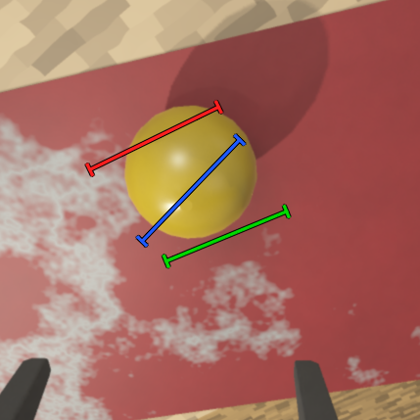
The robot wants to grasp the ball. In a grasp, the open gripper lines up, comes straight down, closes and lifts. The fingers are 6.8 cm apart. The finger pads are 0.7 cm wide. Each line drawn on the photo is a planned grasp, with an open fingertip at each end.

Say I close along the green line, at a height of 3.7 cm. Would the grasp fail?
Yes.
